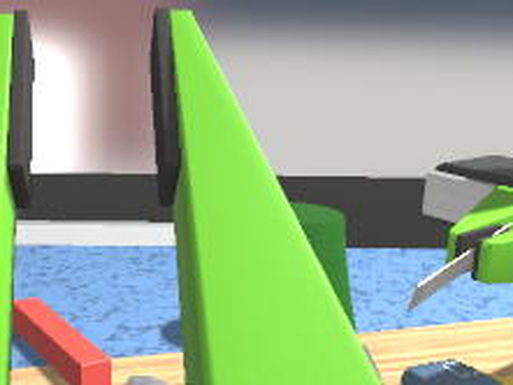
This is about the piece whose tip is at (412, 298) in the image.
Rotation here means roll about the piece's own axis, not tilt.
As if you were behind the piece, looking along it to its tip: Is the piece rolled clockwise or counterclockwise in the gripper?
Counterclockwise
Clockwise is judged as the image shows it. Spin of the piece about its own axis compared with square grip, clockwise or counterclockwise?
Clockwise
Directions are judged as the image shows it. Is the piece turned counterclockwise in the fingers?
No
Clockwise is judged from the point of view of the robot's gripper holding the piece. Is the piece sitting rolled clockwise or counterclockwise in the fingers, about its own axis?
Counterclockwise
